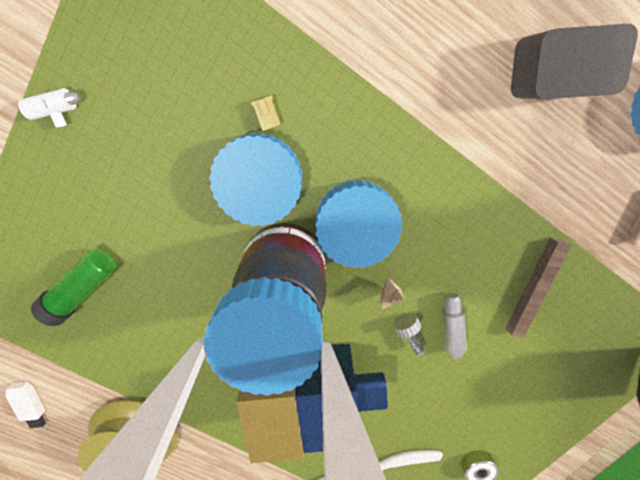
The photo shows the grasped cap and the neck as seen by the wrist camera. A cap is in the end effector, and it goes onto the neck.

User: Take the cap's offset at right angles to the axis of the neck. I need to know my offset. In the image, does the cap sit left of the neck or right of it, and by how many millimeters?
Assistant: Left of it, 2.9 mm
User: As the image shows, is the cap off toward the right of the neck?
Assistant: No
